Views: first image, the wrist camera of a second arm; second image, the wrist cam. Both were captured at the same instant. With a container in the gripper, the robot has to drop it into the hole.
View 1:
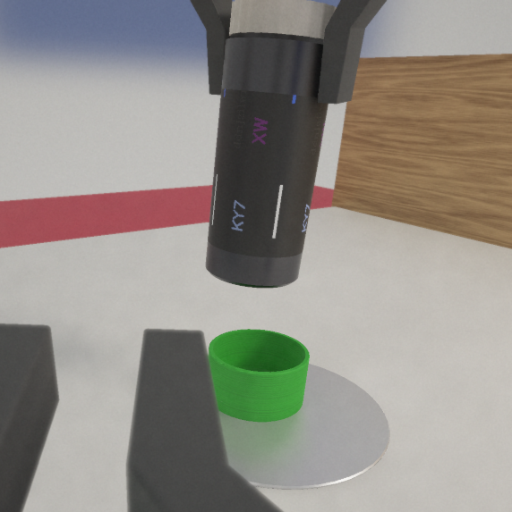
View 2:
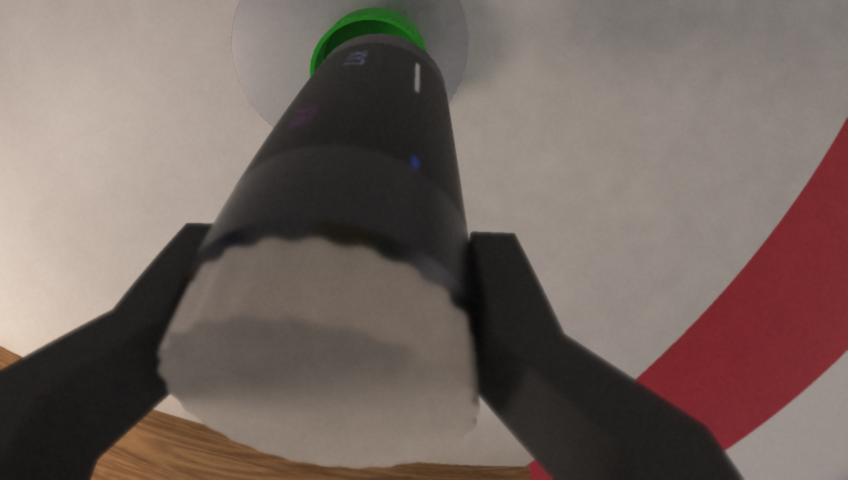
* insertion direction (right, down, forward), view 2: [-0.04, -0.63, 0.78]
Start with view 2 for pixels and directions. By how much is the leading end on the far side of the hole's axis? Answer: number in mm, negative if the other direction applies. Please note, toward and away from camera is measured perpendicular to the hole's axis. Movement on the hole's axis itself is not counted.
-5
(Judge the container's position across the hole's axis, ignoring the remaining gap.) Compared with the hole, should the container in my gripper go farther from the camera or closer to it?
It should go farther from the camera.
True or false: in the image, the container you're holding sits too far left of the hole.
False
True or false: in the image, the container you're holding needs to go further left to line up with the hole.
True
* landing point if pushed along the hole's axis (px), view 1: (244, 347)
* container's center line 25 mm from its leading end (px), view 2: (372, 125)
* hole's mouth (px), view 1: (258, 349)
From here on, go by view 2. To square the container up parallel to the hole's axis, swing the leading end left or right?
left
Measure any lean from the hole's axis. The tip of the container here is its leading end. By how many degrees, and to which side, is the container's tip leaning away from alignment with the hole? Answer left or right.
2 degrees, right
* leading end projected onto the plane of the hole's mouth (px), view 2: (384, 67)
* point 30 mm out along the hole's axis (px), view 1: (263, 299)
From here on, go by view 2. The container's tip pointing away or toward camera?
toward
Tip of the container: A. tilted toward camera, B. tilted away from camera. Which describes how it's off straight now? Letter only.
A
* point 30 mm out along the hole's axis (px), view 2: (363, 93)
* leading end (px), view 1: (251, 273)
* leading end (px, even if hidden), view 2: (379, 97)
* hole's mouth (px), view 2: (369, 73)
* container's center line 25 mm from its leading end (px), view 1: (257, 226)
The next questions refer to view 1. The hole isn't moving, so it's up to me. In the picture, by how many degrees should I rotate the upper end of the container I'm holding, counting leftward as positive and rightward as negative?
3°
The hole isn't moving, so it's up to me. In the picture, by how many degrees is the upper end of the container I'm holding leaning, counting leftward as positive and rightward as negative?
-3°
